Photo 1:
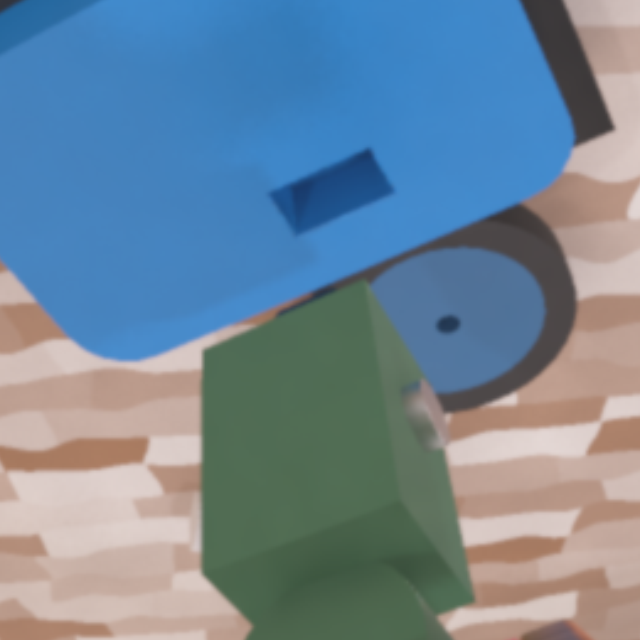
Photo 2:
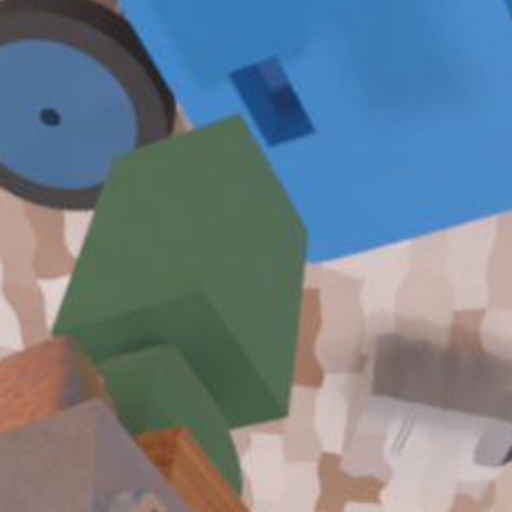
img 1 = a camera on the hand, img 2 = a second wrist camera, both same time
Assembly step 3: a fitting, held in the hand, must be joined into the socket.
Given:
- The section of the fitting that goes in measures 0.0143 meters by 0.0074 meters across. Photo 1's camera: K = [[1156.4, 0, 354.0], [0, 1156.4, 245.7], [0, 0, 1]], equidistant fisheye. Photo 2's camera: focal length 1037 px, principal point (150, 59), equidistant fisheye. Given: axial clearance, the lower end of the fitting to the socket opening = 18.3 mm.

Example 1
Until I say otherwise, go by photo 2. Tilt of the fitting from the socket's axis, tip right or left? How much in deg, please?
left, 3°
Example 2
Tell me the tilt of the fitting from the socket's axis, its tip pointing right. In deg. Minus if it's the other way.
-3
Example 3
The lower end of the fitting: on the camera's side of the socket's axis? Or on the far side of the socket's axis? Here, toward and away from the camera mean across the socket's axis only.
camera's side
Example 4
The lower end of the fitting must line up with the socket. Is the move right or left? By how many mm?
right, 5.8 mm
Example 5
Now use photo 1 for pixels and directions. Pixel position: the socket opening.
(332, 194)
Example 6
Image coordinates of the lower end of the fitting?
(313, 309)
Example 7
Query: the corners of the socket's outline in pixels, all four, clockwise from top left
(268, 194), (369, 149), (395, 194), (296, 237)
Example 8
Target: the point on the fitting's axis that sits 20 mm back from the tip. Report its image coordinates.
(324, 417)
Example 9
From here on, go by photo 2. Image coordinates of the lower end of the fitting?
(222, 147)
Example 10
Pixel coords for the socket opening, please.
(272, 104)
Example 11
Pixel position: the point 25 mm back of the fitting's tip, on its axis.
(197, 259)
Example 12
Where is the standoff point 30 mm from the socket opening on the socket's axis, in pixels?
(243, 221)
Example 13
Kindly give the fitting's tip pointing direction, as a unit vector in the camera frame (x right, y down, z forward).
[0.18, -0.51, 0.84]
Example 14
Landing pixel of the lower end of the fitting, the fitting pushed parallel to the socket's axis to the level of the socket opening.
(241, 81)
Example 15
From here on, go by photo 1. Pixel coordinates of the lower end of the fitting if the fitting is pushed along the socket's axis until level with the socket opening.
(304, 223)
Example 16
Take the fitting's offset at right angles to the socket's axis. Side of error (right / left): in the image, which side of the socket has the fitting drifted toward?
Left
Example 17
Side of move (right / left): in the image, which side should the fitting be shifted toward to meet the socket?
Right
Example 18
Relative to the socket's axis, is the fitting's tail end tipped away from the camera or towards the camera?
towards
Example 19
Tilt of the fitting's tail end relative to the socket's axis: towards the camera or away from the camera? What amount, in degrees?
towards, 3°
